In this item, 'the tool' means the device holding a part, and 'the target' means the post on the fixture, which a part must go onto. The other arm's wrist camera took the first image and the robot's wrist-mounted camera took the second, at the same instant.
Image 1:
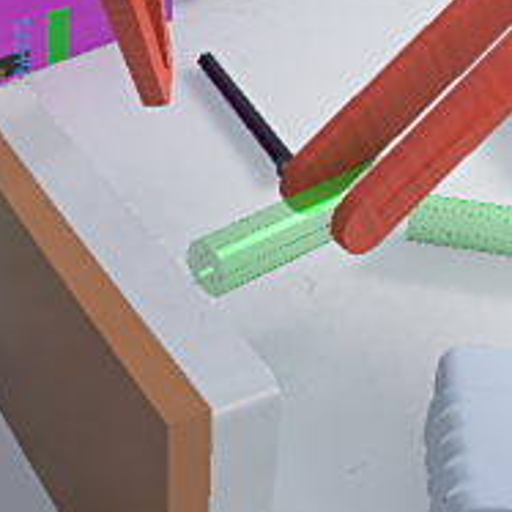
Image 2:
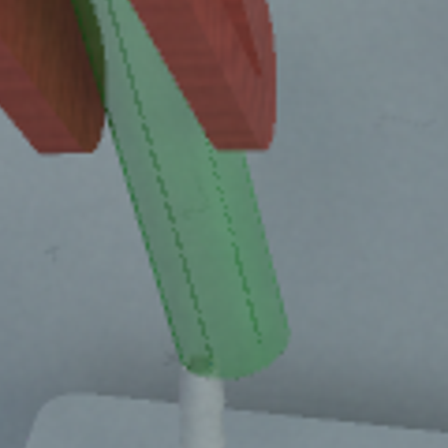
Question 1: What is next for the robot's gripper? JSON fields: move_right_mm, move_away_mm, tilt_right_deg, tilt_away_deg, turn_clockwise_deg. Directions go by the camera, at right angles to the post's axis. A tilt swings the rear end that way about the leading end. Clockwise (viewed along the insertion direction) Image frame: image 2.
{"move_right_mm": -3.0, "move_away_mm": 0.8, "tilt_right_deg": 11, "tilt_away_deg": -2, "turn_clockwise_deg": 0}
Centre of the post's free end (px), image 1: (180, 264)
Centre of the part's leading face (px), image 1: (205, 269)
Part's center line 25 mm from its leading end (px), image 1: (317, 216)
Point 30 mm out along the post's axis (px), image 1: (335, 219)
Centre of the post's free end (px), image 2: (200, 363)
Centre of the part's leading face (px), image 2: (234, 344)
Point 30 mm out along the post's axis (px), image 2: (188, 79)
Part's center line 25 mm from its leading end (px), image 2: (168, 107)
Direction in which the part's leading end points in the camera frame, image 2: [0.06, 0.72, 0.69]
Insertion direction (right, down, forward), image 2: [-0.13, 0.72, 0.68]
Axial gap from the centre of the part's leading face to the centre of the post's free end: 3 mm
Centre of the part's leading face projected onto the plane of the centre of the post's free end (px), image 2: (235, 368)
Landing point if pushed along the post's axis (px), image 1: (189, 273)
